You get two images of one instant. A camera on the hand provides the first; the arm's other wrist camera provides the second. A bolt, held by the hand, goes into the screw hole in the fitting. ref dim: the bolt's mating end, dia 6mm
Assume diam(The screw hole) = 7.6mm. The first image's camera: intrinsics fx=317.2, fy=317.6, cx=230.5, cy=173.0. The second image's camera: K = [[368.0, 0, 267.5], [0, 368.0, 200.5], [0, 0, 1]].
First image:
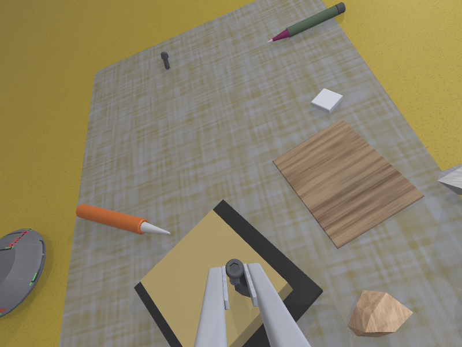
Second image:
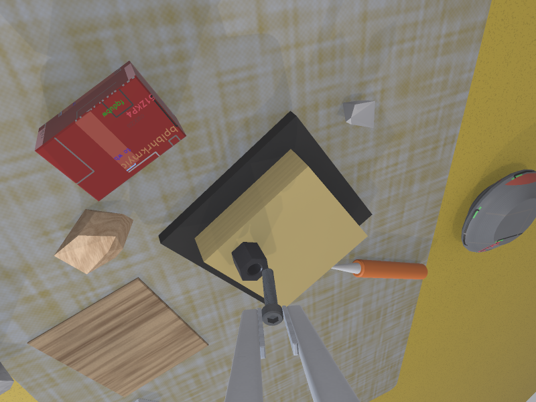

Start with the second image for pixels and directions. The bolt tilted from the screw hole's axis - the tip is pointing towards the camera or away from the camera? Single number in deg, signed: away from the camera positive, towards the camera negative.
10
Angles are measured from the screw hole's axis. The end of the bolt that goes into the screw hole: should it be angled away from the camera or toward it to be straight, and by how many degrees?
Toward the camera, 10°
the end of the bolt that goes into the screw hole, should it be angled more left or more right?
left
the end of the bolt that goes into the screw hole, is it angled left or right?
right
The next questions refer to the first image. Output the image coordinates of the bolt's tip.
[234, 280]
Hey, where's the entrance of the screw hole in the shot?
[245, 279]
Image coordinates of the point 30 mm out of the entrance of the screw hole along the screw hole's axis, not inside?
[228, 265]
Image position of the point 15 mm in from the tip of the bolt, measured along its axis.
[234, 274]
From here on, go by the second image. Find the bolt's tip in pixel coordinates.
[267, 272]
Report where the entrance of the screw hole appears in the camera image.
[254, 270]
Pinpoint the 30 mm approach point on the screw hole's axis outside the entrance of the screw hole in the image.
[278, 315]
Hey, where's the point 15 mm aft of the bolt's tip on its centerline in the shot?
[270, 294]
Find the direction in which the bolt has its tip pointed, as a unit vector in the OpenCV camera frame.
[-0.08, -0.52, 0.85]
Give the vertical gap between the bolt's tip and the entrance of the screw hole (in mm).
5
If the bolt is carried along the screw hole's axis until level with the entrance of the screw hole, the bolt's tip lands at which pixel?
[264, 266]
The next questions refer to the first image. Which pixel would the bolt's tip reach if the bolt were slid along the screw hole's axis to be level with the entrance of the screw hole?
[236, 282]
